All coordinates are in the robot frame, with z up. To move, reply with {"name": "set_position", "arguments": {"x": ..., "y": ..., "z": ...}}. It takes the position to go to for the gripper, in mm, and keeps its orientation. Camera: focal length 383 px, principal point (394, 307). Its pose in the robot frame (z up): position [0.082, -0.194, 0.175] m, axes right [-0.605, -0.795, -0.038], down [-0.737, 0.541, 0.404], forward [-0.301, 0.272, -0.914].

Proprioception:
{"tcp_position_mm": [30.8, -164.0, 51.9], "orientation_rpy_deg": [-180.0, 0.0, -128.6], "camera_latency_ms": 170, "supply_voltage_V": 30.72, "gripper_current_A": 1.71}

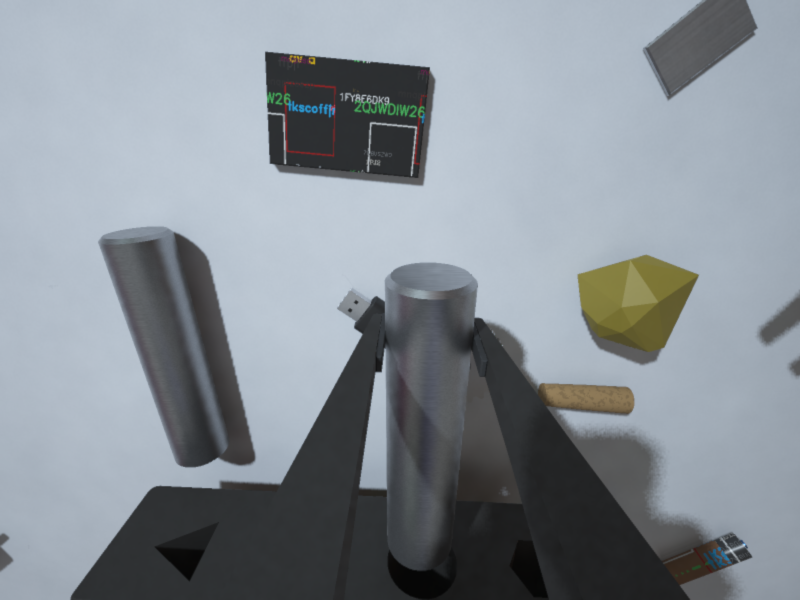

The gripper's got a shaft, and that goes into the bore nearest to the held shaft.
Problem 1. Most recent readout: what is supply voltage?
30.72 V
